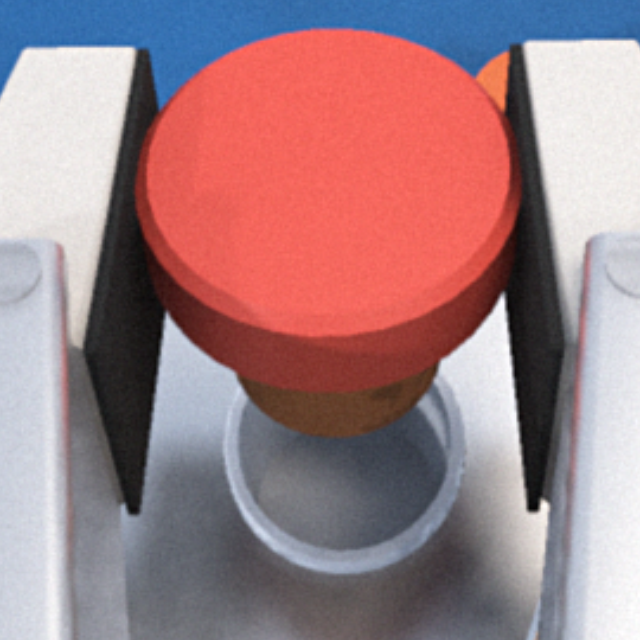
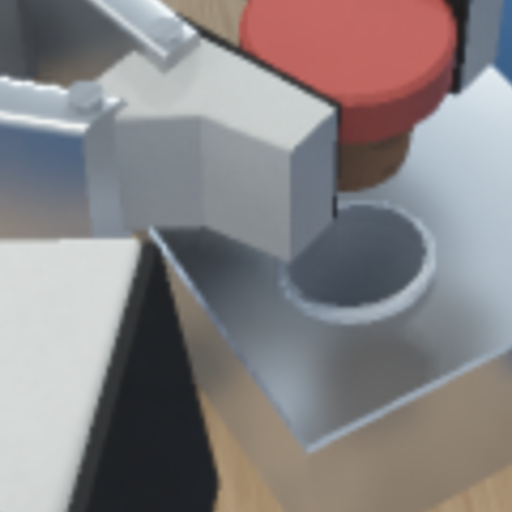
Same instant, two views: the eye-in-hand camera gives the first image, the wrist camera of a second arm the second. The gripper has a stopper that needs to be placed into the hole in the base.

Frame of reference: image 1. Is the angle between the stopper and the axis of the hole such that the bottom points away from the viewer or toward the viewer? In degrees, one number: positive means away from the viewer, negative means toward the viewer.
-8
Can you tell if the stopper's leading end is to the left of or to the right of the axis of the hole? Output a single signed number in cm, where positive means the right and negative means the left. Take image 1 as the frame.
0.00
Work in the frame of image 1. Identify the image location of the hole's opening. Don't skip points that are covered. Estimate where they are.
(344, 436)
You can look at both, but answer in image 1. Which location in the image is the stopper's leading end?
(336, 335)
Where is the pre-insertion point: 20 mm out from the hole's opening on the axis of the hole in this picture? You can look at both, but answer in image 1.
(338, 351)
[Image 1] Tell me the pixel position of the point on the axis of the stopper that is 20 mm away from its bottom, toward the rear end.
(329, 192)
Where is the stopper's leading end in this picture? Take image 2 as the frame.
(344, 143)
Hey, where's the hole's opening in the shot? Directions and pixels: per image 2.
(355, 254)
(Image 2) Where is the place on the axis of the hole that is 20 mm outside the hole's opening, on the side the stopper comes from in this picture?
(345, 159)
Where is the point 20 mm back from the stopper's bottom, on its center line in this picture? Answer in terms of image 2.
(348, 45)
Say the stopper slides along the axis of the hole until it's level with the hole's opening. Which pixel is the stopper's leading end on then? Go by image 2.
(355, 254)
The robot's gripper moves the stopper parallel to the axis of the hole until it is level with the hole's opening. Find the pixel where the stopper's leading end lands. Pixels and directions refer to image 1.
(344, 436)
